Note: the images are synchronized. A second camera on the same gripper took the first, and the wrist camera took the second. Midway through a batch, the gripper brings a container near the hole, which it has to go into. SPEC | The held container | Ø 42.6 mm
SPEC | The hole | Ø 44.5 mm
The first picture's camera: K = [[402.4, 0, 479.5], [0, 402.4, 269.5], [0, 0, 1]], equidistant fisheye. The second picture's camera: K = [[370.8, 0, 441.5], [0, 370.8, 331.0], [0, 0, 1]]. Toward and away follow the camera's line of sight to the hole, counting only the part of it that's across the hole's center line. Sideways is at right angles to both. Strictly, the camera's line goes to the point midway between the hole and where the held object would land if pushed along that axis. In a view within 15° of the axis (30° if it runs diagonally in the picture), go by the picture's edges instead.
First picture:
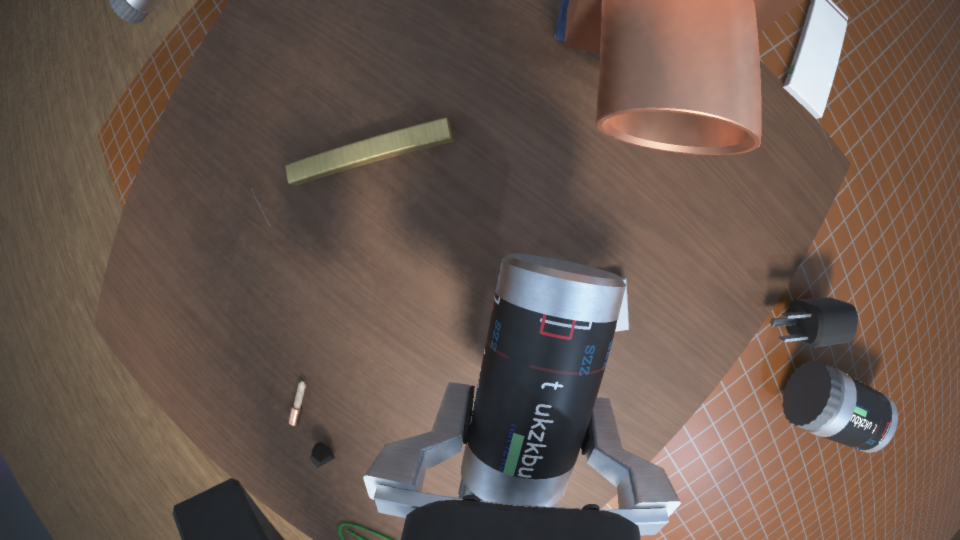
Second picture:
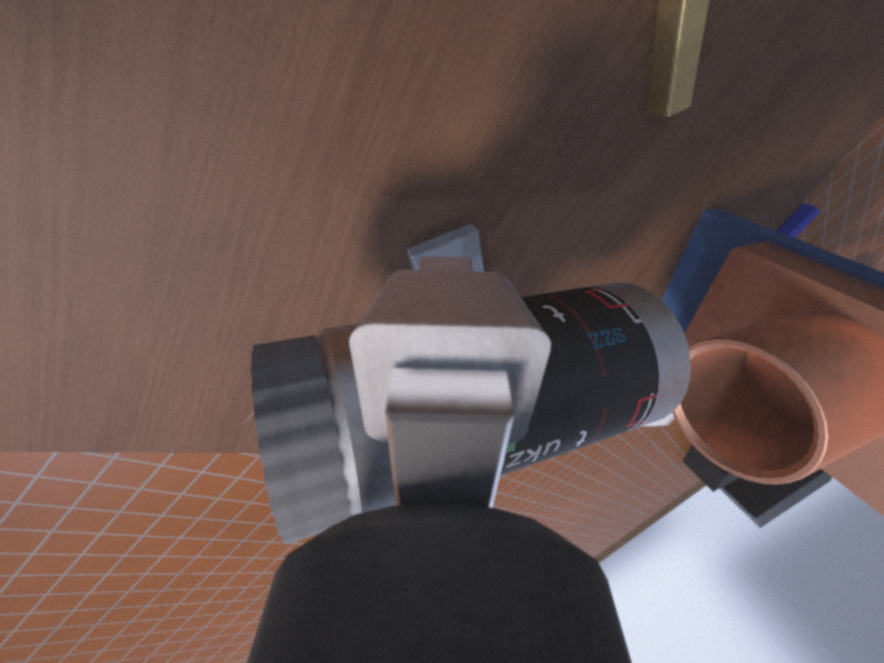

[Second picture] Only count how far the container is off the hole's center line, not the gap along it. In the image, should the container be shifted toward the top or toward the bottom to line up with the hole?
Toward the bottom
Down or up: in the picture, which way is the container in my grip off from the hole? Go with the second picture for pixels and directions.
up
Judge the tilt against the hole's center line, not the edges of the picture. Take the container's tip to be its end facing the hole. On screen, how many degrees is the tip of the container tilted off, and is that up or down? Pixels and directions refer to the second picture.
2°, down
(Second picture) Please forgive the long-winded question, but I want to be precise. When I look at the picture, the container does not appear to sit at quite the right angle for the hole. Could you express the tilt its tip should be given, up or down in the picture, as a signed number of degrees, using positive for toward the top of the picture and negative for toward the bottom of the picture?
+2°
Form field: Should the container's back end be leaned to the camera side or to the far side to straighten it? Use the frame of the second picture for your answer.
The back end should be leaned 4° to the far side.
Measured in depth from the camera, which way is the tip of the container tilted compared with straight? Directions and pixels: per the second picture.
Away from the camera
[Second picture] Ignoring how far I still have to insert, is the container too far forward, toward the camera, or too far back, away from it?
It's too far forward.
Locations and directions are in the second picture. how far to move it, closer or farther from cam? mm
farther, 17 mm
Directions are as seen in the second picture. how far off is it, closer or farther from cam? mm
closer, 17 mm
